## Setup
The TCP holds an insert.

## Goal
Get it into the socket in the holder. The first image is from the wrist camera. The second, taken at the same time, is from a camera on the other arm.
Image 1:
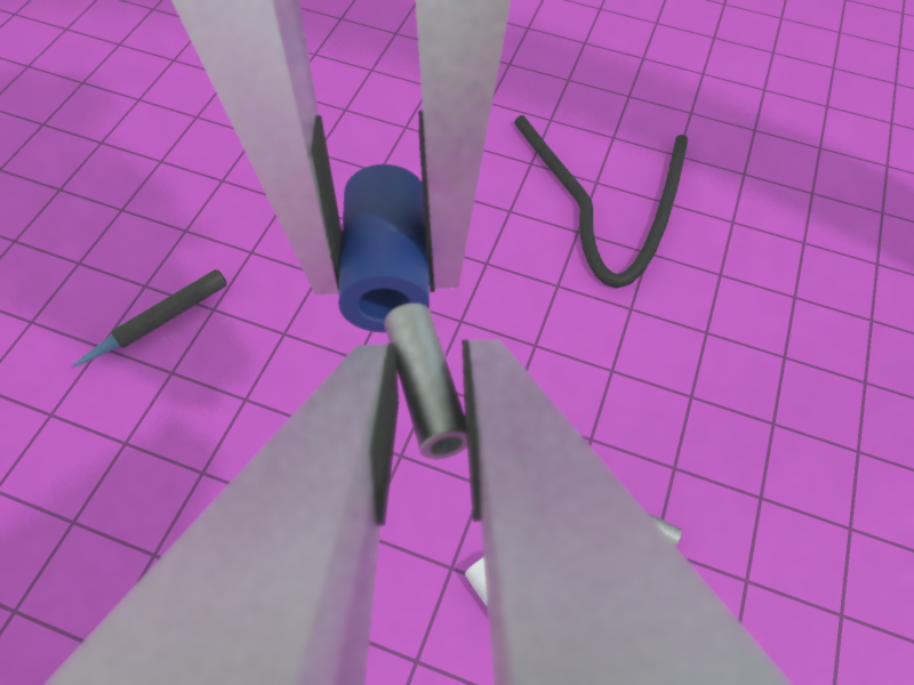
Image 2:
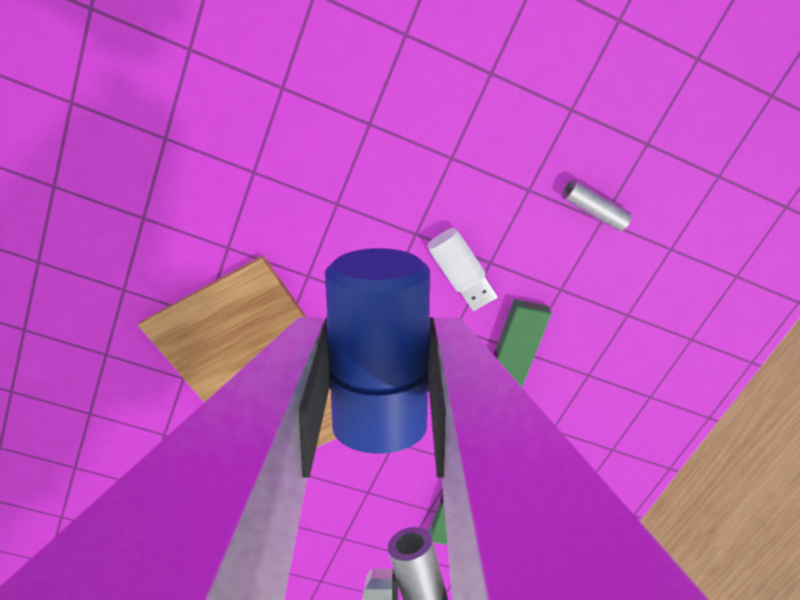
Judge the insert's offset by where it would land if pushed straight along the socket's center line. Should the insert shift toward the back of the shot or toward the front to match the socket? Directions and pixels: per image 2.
Toward the back

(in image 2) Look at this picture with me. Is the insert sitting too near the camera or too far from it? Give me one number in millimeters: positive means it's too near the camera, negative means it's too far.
+16.6 mm

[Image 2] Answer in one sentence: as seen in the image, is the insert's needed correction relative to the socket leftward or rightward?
Its needed correction is leftward.

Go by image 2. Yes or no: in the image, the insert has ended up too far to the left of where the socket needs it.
No

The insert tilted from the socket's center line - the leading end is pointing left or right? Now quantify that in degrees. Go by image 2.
left, 13°

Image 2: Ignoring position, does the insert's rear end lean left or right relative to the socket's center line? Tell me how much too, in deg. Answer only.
right, 13°

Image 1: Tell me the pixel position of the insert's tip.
x=407, y=319

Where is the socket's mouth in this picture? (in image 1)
x=384, y=305

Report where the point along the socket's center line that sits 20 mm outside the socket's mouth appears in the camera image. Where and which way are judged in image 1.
x=383, y=381

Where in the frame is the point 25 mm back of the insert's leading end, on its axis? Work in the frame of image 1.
x=441, y=428

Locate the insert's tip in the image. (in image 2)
x=409, y=543

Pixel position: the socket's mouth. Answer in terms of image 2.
x=379, y=424

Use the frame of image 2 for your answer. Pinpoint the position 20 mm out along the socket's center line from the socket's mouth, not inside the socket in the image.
x=380, y=499

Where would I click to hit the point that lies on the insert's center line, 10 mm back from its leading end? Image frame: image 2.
x=420, y=580

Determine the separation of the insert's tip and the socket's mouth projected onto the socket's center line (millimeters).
16.9 mm

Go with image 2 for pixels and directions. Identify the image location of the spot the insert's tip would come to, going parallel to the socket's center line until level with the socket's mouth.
x=410, y=475

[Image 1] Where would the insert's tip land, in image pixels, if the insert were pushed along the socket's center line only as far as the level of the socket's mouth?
x=406, y=254
